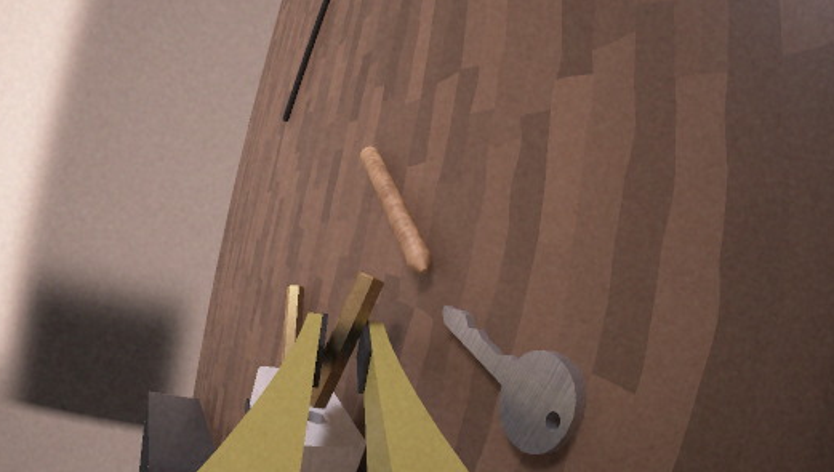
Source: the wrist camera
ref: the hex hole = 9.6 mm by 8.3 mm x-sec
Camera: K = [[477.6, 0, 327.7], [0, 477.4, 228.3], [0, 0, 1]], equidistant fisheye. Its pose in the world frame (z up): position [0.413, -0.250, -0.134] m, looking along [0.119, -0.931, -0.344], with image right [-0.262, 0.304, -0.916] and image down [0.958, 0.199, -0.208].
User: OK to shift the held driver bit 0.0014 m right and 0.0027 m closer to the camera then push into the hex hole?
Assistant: No. That move goes the wrong way. Swing the held driver bit's rear end 8° left and 6° closer to the camera, pivoting on its tip. Turn it 20° counterclockwise, as seen from its rear end. Move the held driver bit 0.0014 m right and 0.0027 m farther from the camera. Then push it straight in.
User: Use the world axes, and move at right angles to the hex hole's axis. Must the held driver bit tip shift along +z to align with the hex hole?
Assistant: No
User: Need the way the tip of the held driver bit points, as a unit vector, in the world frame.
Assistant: [0.98, 0.04, 0.17]
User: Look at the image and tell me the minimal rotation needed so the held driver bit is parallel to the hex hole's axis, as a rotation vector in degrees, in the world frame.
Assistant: [0, 10, -2]
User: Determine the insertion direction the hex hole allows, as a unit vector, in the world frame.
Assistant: [1.00, 0.00, 0.00]
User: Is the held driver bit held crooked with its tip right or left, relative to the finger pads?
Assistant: Left
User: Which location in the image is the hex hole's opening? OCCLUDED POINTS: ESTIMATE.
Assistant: [313, 415]
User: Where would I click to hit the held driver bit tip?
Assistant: [313, 403]
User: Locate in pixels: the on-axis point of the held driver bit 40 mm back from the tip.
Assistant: [364, 292]
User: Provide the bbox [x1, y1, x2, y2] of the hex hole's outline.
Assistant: [300, 408, 326, 422]
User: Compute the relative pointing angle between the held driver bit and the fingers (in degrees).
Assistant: 99°
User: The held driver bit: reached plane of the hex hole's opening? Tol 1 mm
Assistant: No
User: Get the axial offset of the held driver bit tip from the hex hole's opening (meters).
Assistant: 0.0059 m
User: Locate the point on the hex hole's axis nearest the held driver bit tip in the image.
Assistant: [318, 400]
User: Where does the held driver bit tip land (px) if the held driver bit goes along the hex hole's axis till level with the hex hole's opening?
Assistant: [308, 417]
